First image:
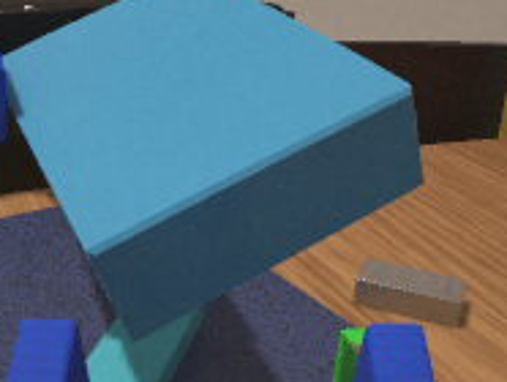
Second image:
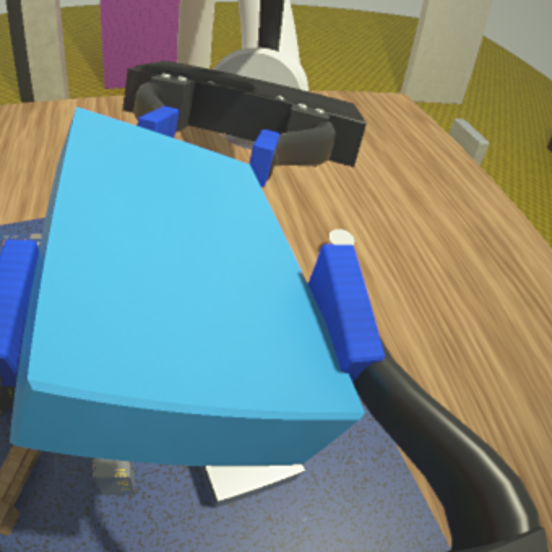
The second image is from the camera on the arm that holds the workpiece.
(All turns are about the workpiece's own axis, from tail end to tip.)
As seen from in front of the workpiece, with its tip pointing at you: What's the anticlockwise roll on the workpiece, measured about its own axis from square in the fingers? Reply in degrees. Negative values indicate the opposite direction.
22.8
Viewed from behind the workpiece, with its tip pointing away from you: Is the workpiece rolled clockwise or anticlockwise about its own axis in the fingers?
clockwise
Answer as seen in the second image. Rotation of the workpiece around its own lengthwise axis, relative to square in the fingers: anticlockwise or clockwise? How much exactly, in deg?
clockwise, 22.8°
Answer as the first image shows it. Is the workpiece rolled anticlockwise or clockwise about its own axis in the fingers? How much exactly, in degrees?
anticlockwise, 22.8°
